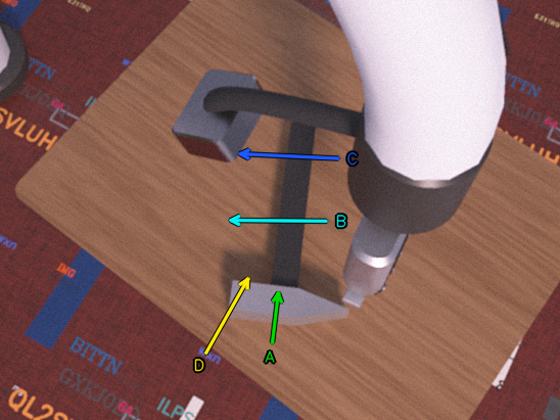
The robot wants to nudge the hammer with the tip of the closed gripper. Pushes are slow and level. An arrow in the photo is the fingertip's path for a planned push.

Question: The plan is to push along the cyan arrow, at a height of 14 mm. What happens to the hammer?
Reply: It slides, and turns counterclockwise by about 50° (seen from above).
